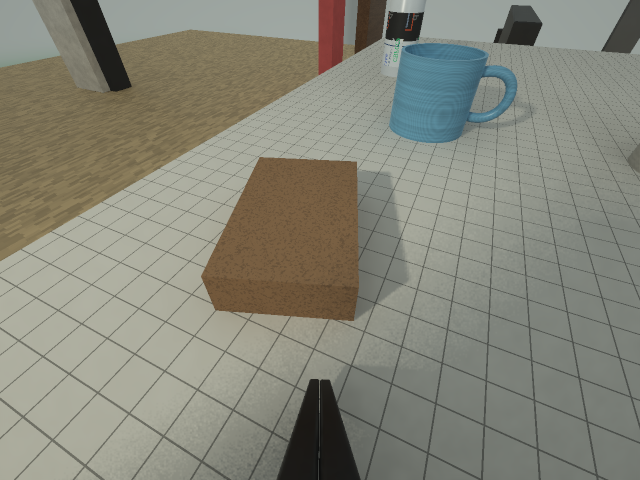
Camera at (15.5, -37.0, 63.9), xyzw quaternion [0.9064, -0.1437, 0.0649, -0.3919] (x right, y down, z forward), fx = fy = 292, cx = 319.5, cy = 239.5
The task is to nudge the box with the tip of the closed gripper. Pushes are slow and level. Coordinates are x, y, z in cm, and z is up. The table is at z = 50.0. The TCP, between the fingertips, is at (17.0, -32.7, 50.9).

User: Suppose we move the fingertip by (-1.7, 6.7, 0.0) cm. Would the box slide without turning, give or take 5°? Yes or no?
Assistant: No
